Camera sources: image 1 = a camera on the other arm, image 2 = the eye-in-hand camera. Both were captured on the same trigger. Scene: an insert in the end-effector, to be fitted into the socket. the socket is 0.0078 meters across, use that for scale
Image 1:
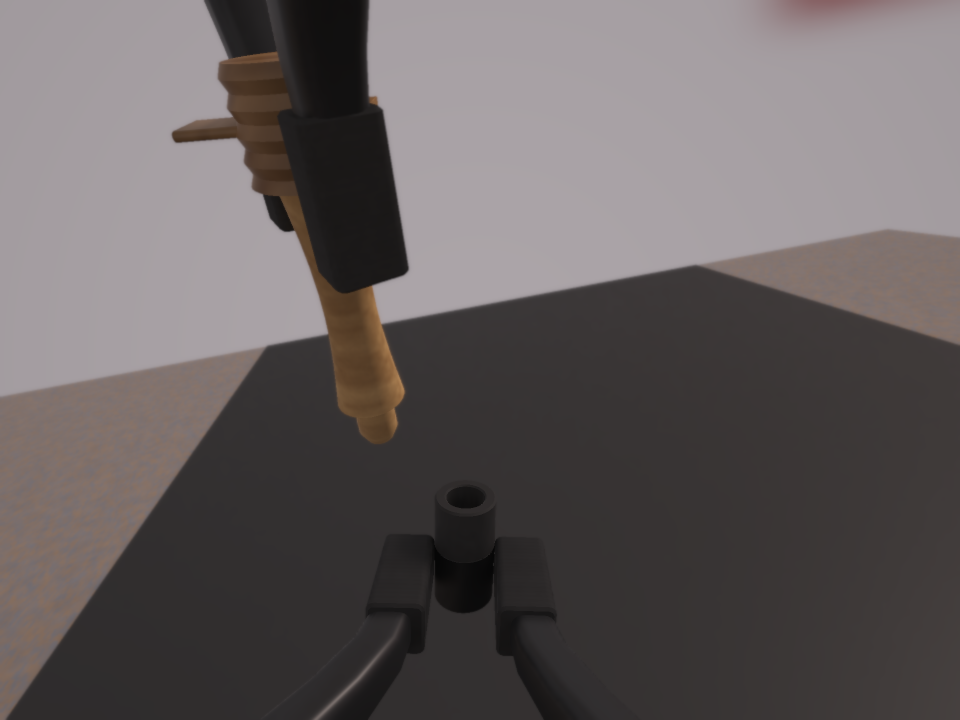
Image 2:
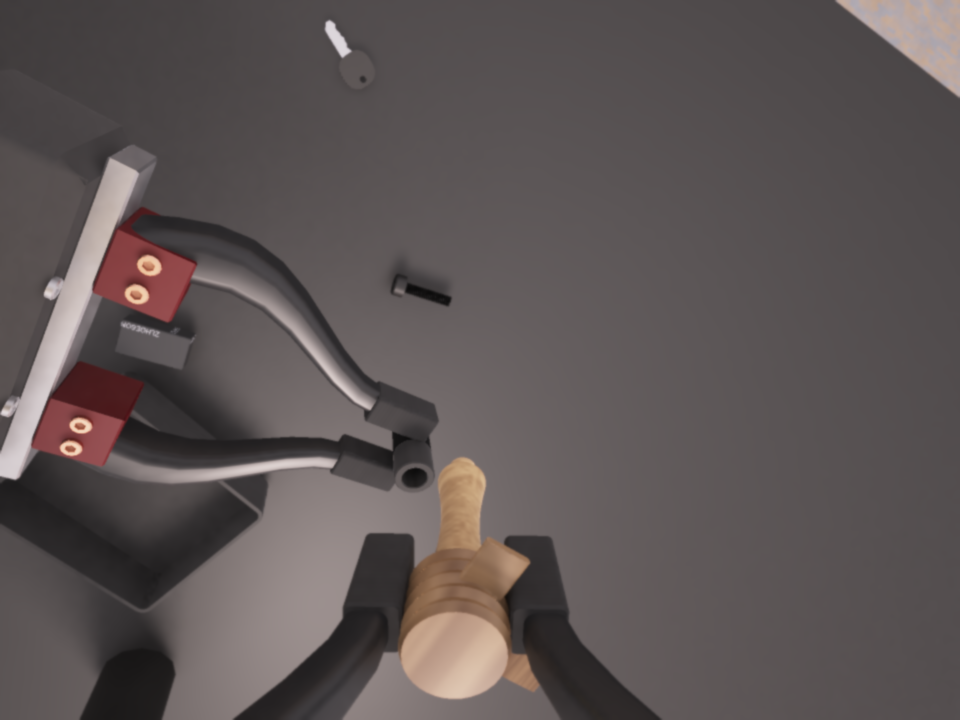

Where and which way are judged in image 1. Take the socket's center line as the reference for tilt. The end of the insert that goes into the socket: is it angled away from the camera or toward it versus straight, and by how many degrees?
Away from the camera, 14°
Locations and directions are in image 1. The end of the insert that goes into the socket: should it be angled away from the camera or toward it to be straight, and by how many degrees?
Toward the camera, 14°
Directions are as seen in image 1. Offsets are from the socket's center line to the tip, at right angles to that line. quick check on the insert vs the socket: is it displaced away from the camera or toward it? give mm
away from the camera, 6.3 mm
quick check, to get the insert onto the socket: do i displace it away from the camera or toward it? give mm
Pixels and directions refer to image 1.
toward the camera, 6.3 mm
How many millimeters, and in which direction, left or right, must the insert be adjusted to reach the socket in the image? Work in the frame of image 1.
16.9 mm, right
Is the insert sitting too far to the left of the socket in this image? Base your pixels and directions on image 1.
Yes
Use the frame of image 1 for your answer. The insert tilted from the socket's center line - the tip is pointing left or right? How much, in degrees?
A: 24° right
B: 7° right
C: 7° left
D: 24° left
B
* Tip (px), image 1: (380, 435)
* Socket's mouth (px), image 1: (465, 496)
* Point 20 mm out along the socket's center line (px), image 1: (467, 404)
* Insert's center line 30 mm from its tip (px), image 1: (348, 303)
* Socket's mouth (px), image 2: (414, 478)
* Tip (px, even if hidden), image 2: (462, 465)
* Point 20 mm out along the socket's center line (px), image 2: (419, 526)
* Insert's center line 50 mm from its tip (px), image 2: (457, 585)
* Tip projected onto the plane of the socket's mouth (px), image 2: (457, 442)
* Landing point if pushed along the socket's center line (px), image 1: (382, 481)
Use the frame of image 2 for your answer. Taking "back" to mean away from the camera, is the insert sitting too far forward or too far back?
too far forward
